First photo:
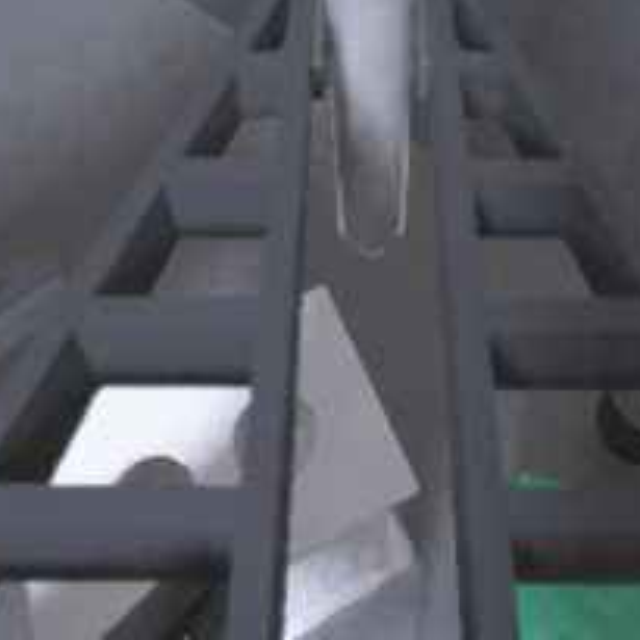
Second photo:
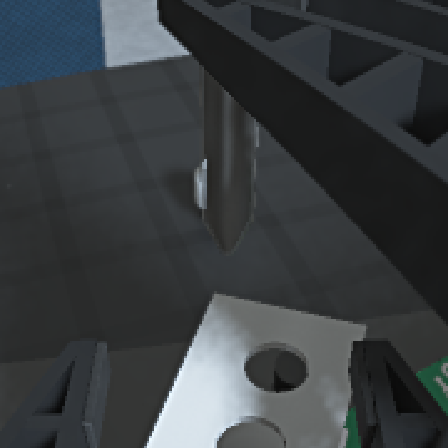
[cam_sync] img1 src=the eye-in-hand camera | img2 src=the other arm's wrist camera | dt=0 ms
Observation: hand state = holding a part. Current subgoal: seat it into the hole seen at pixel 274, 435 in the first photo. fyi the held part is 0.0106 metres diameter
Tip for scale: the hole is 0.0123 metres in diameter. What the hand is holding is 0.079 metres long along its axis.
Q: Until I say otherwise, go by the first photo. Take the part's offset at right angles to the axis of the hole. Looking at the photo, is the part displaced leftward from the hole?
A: No
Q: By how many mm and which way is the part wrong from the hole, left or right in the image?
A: 17 mm right
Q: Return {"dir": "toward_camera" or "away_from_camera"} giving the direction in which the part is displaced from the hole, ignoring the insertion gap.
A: {"dir": "away_from_camera"}
